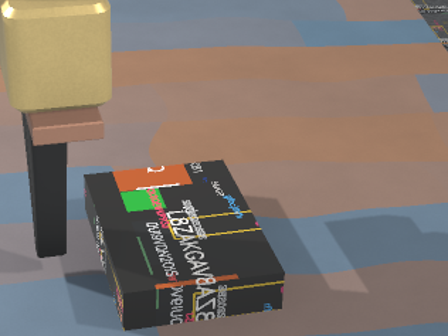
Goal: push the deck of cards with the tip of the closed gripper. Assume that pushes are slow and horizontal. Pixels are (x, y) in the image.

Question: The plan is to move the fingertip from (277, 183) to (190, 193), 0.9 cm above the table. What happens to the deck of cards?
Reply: It slides, and turns counterclockwise by about 20° (seen from above).

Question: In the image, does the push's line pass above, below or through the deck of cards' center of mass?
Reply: Above it

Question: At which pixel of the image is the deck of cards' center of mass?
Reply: (177, 238)

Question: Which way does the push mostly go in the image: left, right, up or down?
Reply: left
